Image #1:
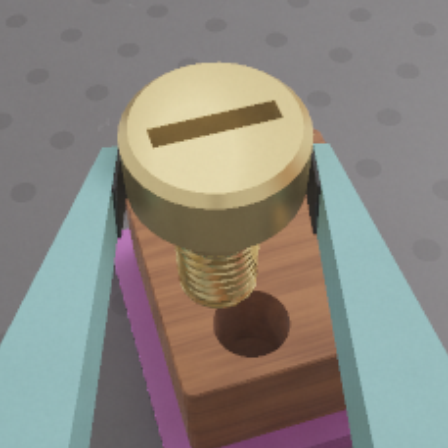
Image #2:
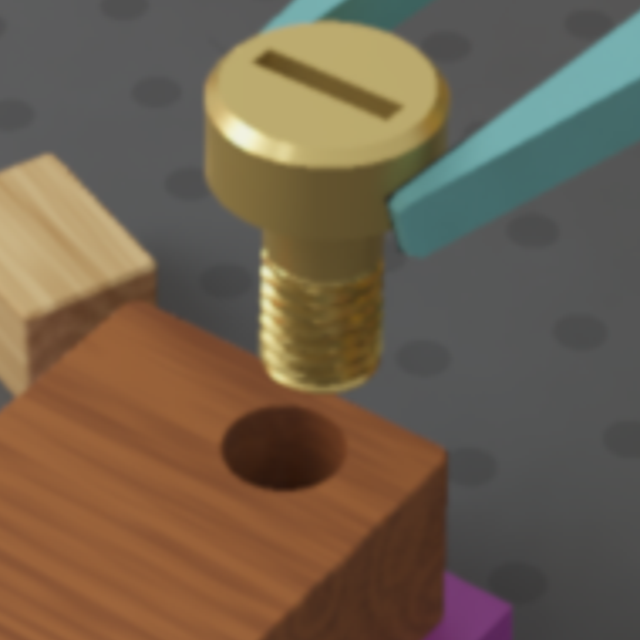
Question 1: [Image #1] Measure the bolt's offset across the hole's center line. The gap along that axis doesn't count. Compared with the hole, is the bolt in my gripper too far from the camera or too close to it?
It's too close to the camera.
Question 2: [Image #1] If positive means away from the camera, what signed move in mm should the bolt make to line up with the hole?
+1.3 mm
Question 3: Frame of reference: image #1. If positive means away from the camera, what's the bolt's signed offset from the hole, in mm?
-1.3 mm
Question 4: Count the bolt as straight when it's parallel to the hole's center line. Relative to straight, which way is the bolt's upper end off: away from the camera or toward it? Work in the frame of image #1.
Its upper end is off toward the camera.
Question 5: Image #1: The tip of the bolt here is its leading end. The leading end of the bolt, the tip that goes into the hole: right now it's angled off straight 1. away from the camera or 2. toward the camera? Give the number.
1
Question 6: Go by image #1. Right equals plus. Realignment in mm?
8.5 mm
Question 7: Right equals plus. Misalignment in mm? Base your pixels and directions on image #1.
-8.5 mm
